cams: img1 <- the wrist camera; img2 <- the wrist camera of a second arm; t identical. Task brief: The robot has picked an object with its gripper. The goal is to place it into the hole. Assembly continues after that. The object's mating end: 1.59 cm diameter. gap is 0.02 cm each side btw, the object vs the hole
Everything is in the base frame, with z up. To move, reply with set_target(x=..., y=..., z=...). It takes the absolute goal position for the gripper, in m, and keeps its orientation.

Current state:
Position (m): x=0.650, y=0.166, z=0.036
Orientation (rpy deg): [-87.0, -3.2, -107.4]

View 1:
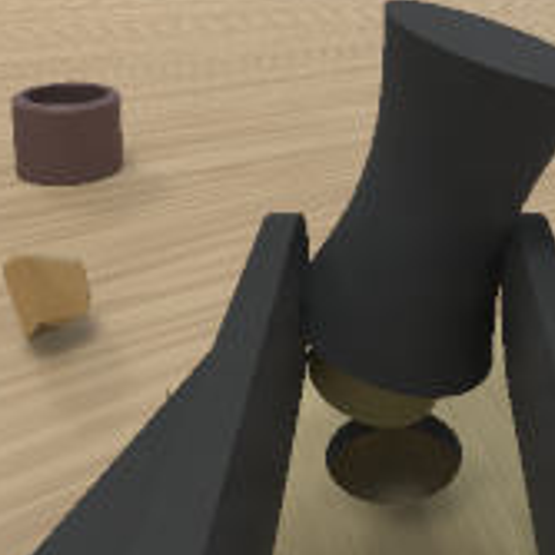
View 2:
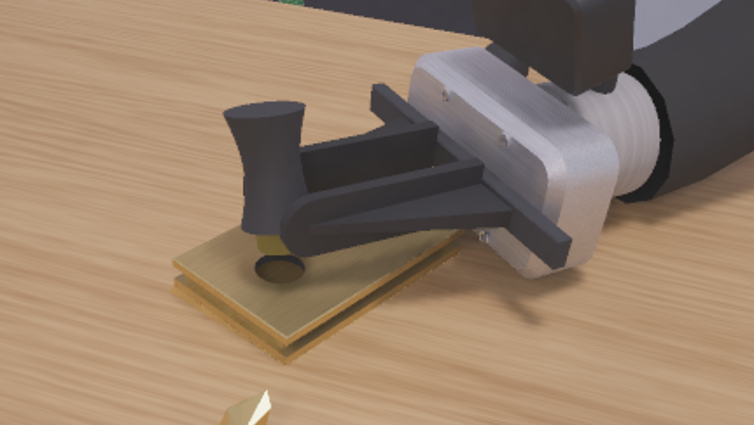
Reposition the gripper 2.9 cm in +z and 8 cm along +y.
set_target(x=0.650, y=0.246, z=0.065)
